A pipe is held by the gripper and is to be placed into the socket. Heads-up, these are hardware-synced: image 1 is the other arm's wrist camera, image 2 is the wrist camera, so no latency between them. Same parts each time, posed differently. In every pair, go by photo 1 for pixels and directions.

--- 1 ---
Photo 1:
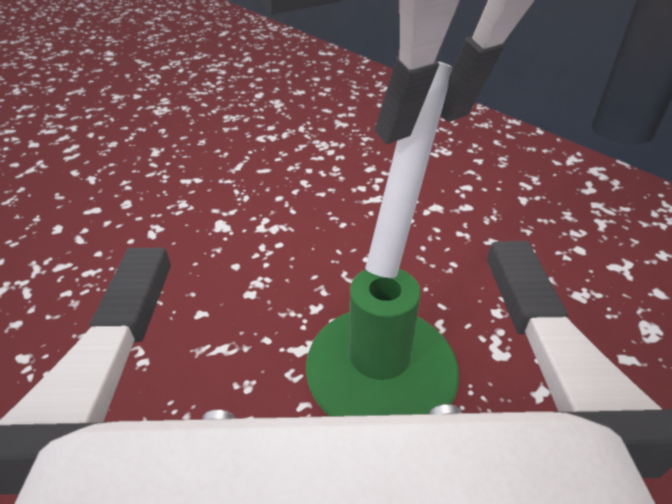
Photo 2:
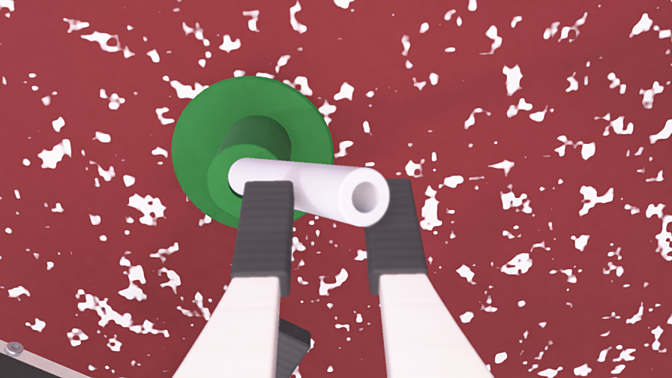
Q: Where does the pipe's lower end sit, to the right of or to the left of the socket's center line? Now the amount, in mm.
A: 1.8 mm left
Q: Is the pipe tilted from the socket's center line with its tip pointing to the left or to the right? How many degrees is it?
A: 9.9° left
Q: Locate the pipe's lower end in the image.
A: (381, 271)
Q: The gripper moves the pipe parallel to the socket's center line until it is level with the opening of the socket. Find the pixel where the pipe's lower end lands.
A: (380, 281)

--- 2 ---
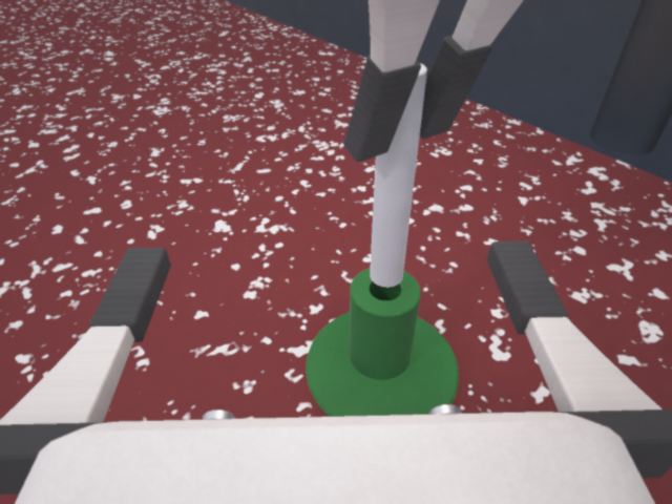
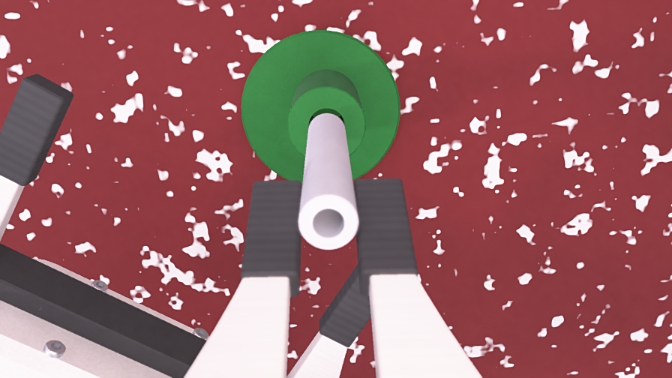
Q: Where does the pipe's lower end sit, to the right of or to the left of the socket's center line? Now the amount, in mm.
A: 0.0 mm
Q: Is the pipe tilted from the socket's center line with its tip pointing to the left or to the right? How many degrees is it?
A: 0.0°
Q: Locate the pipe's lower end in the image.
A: (386, 275)
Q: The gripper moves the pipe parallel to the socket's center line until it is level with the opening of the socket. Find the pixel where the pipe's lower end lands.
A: (385, 289)

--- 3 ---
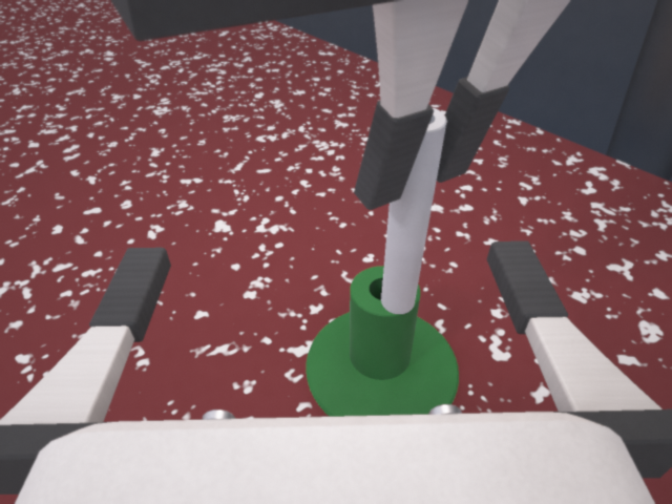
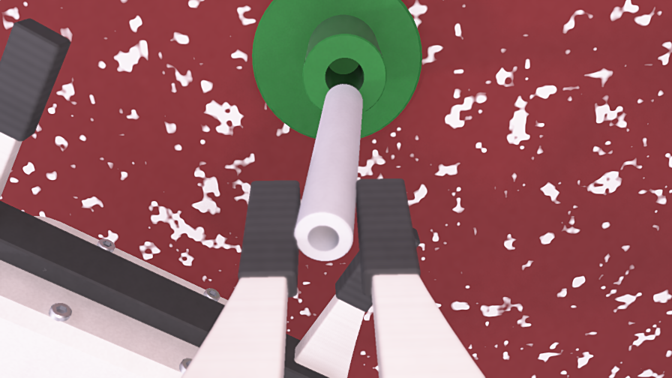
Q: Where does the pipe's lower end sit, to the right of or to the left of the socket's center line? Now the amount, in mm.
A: 4.6 mm right
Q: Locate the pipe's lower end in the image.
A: (397, 300)
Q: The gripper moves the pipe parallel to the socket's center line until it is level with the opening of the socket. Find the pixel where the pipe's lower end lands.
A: (397, 302)

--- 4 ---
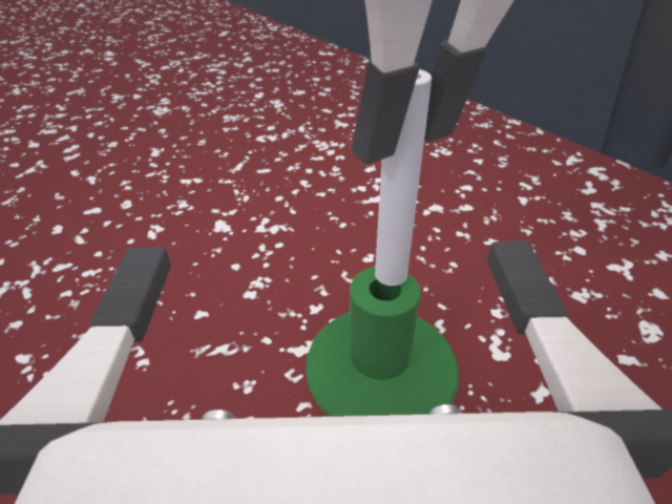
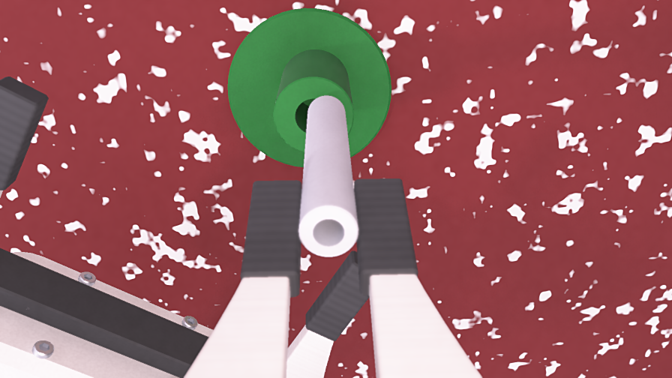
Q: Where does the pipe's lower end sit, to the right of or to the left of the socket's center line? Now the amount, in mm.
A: 1.5 mm right
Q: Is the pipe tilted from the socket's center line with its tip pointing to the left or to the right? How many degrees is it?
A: 0.0°
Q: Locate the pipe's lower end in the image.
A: (391, 274)
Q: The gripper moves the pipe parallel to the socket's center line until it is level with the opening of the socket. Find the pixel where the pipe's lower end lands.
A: (390, 281)

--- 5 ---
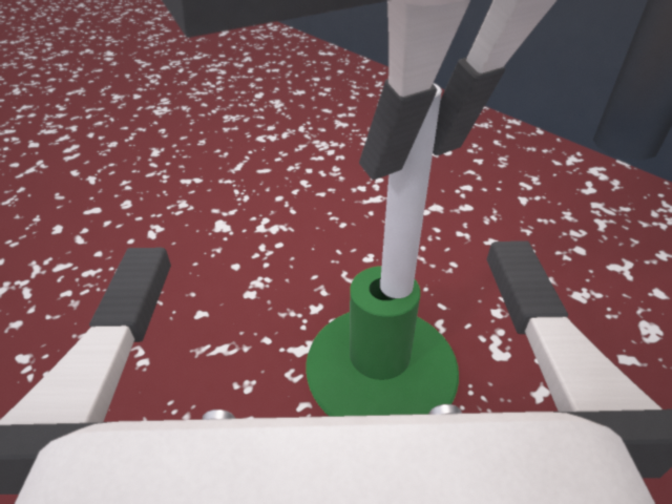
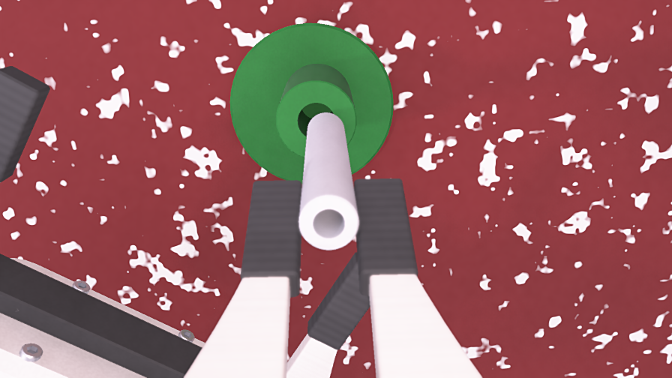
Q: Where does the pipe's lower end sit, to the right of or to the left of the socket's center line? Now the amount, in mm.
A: 3.8 mm right
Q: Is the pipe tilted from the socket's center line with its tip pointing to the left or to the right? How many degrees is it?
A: 0.2° left
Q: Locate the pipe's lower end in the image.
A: (396, 286)
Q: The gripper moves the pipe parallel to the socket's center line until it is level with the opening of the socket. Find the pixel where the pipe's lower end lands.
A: (396, 289)

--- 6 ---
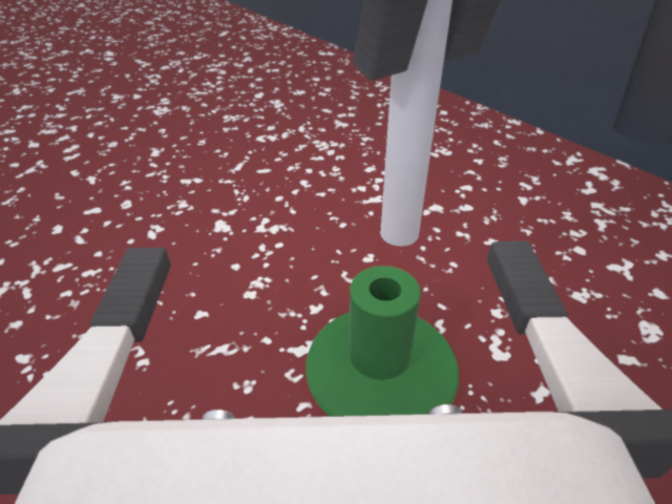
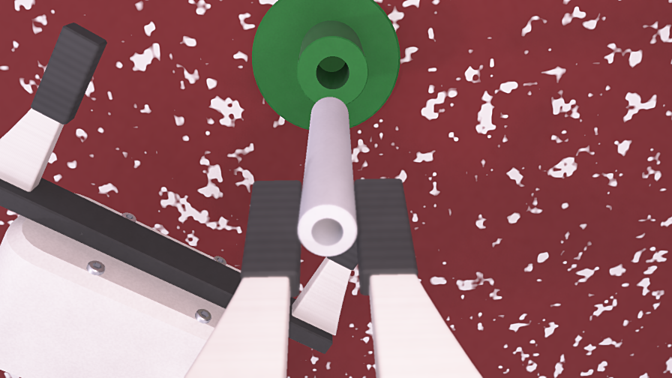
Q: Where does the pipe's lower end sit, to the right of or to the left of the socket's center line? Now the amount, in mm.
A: 2.9 mm right
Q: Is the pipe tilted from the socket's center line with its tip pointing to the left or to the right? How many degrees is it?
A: 0.2° left
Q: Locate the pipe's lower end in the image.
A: (399, 233)
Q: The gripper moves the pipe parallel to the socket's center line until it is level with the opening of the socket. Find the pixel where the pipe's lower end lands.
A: (392, 301)
